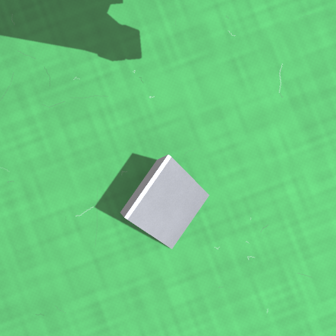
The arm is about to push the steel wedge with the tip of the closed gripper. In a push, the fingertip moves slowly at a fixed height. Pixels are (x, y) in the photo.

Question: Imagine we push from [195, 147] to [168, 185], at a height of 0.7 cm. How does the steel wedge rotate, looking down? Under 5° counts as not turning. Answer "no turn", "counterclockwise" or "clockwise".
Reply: no turn
